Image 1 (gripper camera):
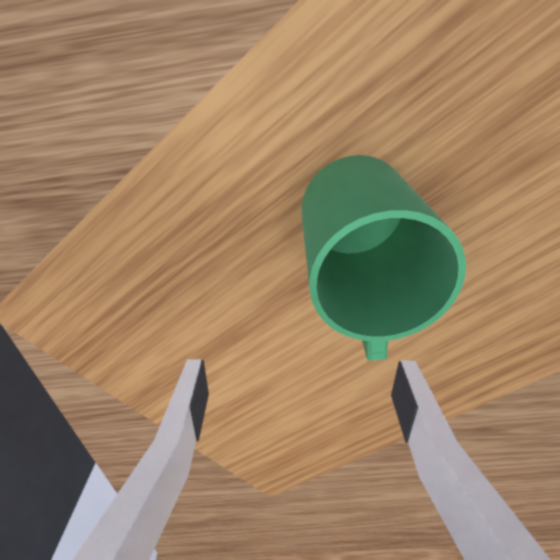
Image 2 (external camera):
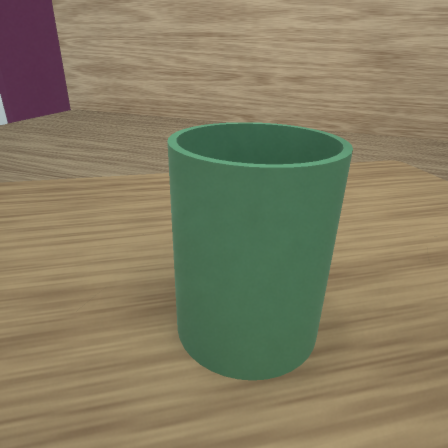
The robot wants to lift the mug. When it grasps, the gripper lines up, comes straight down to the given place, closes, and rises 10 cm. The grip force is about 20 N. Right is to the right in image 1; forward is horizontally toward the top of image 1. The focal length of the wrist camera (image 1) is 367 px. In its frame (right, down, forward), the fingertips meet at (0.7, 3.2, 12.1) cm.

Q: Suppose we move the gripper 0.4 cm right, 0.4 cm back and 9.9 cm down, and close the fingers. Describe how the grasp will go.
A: It's held firmly, and lifts cleanly.

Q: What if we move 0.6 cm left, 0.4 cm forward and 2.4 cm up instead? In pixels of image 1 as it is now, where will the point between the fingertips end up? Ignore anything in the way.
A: (282, 436)

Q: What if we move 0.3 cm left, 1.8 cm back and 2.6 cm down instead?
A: (289, 362)

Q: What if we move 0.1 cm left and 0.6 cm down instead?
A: (298, 364)

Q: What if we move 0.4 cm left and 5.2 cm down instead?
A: (287, 291)
